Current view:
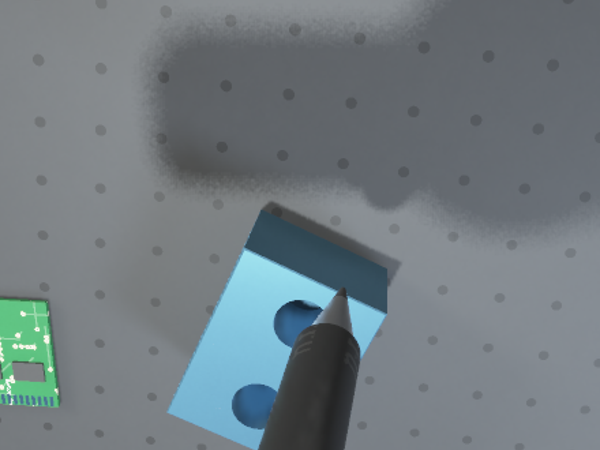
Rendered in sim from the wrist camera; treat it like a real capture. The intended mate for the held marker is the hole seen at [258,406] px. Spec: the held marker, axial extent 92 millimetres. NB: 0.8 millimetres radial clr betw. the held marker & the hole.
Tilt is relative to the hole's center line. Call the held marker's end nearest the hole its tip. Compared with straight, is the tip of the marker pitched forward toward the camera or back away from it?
The tip is pitched forward toward the camera.
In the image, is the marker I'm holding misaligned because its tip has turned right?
Yes
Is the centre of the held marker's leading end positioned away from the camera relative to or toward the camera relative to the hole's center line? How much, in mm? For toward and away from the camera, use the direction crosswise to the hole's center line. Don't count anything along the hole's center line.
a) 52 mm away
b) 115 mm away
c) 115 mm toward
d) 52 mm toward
d
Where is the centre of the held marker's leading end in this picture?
[343, 289]
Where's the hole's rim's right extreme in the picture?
[284, 412]
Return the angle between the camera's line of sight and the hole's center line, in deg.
34 degrees
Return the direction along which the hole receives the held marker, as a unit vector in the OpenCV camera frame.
[0.05, -0.40, 0.92]
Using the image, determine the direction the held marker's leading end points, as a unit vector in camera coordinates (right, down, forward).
[0.11, -0.41, 0.90]
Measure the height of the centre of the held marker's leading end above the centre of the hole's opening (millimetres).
24 mm
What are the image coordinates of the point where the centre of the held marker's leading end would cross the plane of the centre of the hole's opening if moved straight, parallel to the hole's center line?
[347, 250]
